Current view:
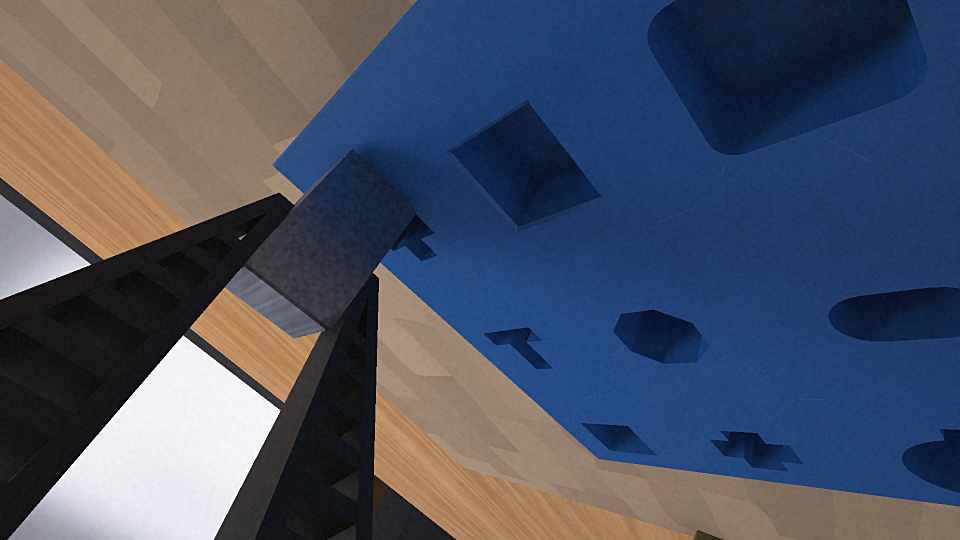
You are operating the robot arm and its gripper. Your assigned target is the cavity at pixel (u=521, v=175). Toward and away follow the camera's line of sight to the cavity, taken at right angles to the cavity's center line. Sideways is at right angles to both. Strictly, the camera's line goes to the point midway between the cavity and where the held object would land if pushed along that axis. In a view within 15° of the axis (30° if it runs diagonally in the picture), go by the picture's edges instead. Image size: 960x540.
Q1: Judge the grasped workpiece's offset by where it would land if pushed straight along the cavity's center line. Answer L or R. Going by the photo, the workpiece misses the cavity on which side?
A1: L
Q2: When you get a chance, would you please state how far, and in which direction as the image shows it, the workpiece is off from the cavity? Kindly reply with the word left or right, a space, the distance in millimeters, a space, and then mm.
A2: left 20.9 mm
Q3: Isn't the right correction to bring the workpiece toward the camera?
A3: Yes
